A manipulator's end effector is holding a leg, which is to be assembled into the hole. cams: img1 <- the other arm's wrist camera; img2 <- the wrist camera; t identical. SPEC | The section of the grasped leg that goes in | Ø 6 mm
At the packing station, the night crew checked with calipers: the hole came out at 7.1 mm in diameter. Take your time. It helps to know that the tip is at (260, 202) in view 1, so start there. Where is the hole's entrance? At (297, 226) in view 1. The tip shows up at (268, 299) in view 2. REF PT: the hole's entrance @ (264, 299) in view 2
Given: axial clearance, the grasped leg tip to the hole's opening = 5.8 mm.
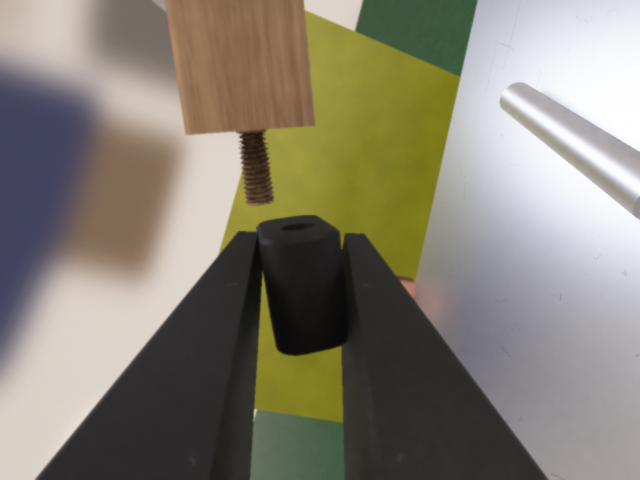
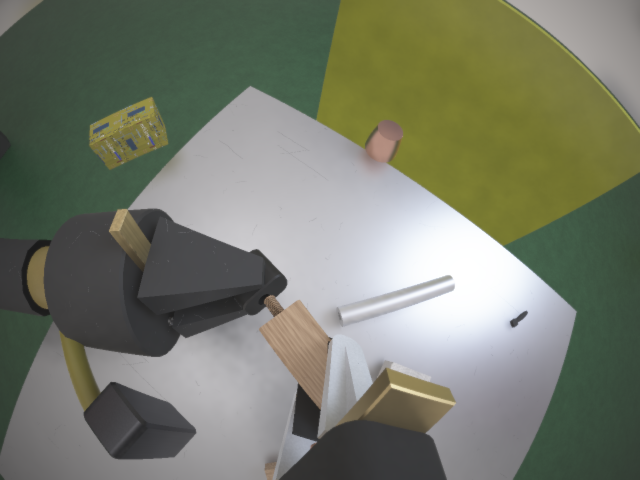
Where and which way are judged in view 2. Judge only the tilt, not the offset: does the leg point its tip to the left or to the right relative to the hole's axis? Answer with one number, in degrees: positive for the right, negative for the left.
6
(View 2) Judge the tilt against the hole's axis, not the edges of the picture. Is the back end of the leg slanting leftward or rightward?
It slants leftward.
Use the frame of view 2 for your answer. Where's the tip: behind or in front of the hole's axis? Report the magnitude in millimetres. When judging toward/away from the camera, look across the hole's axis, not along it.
6.8 mm in front
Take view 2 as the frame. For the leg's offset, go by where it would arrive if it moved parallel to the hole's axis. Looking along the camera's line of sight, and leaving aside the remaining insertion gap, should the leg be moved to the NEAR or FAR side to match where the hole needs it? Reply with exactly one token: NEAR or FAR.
FAR
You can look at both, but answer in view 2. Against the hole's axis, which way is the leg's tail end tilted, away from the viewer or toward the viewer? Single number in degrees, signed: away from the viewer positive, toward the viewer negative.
1
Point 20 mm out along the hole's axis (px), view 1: (284, 125)
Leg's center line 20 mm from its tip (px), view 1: (247, 97)
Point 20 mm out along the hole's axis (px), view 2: (289, 327)
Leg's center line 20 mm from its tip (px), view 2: (292, 331)
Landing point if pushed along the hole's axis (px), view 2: (262, 291)
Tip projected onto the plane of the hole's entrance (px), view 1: (264, 230)
